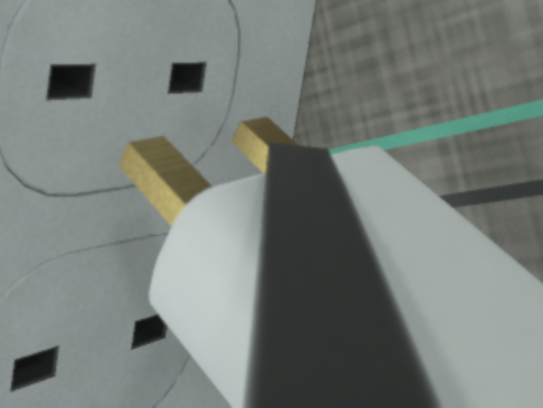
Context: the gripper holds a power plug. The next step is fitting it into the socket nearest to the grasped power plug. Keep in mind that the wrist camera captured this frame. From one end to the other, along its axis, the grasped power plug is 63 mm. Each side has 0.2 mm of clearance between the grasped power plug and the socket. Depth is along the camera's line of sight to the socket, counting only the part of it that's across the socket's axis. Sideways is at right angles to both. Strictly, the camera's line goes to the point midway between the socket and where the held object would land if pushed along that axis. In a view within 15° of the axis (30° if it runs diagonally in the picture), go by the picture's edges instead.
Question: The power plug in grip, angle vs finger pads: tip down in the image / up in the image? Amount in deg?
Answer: Up, 15 degrees
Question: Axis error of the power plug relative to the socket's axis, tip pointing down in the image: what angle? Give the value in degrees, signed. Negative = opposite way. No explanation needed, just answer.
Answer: -18
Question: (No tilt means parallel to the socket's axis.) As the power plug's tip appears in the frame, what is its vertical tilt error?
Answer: Tip tilted up
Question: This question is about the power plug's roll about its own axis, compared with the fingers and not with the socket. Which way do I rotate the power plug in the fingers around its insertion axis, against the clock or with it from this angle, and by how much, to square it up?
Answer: Against the clock, 9°
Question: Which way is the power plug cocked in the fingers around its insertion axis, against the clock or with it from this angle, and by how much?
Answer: With the clock, 9°
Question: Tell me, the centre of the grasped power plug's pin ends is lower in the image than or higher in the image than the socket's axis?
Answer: Lower
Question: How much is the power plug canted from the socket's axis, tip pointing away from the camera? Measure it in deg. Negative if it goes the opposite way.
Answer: -12
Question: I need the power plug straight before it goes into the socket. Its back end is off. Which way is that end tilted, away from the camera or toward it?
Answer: Away from the camera.
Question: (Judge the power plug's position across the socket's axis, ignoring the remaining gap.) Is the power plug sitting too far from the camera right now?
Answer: Yes
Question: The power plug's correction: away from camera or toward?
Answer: Toward the camera.
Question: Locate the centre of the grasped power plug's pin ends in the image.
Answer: [197, 136]
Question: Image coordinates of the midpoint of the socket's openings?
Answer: [133, 79]
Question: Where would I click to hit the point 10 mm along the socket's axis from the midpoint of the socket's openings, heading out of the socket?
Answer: [173, 96]
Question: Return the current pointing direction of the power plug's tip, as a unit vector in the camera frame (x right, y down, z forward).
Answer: [-0.65, -0.53, 0.54]
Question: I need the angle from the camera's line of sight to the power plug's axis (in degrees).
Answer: 59 degrees
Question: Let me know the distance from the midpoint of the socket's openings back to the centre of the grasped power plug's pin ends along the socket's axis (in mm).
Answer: 13.1 mm
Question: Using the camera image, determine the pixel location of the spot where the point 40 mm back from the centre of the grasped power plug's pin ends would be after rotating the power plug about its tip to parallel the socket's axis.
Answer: [429, 240]
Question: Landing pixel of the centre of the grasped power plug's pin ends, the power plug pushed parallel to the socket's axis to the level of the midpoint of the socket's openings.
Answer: [144, 112]
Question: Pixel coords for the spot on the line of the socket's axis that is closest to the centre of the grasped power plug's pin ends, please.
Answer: [187, 101]
